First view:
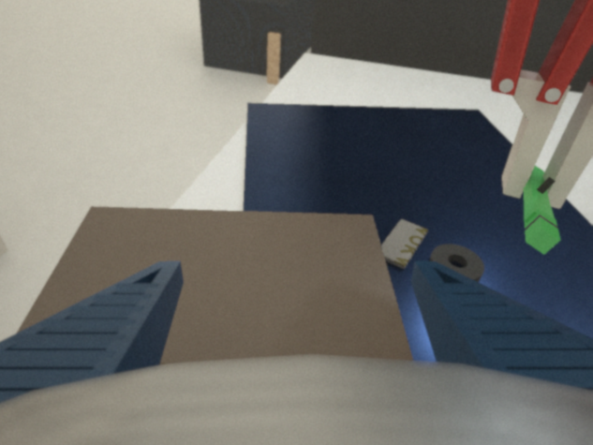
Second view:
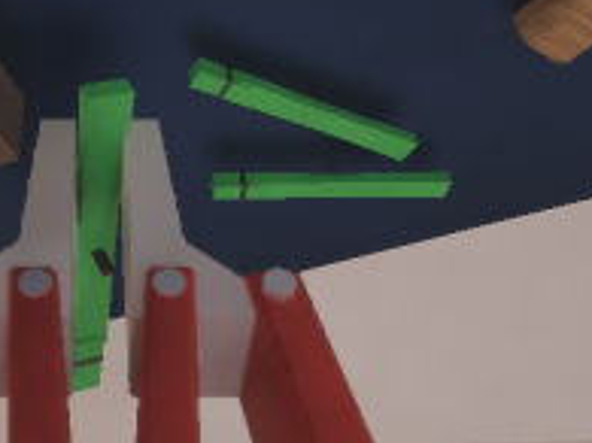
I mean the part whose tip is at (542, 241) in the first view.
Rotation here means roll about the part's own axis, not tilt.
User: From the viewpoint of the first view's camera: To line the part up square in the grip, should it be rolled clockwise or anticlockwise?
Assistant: Anticlockwise
